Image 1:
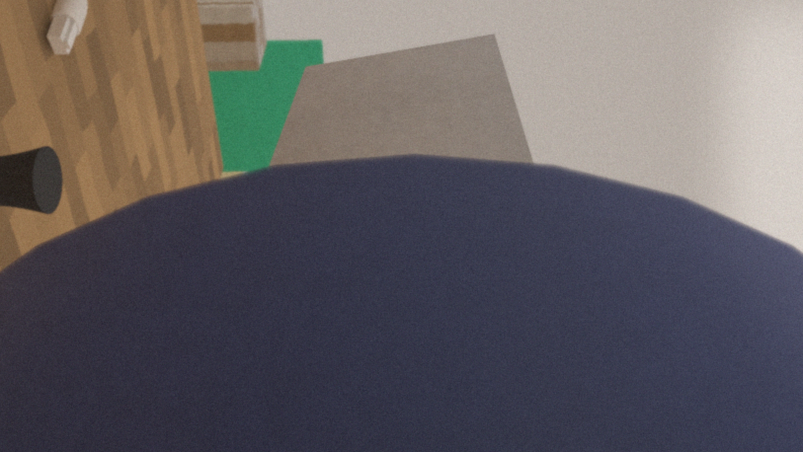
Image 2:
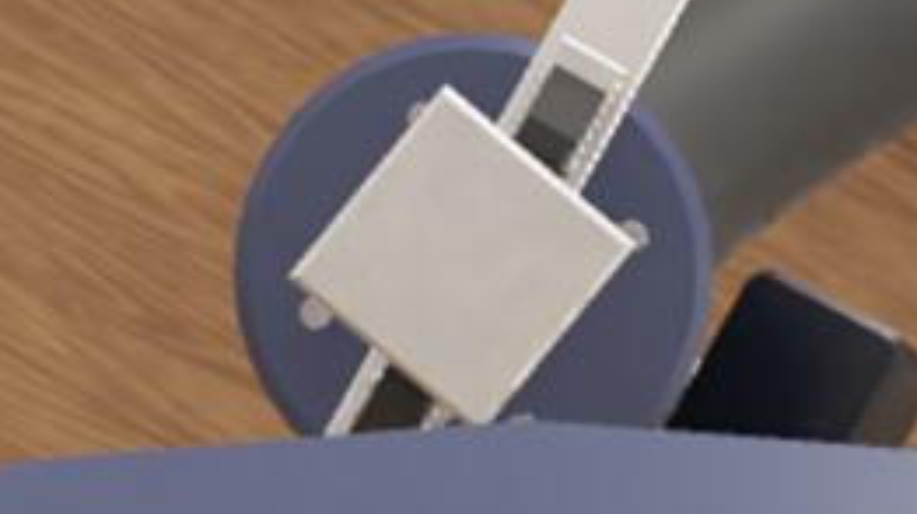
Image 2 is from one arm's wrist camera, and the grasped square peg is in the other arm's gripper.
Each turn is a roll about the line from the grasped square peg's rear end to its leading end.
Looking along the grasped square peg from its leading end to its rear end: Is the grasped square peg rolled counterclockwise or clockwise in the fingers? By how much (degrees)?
clockwise, 10.2 deg

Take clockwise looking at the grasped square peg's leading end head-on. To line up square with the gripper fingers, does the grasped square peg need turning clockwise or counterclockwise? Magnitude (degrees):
counterclockwise, 10.2 deg

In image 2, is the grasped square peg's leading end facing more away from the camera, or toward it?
toward

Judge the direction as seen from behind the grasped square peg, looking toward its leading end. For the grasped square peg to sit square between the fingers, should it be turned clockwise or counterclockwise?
clockwise
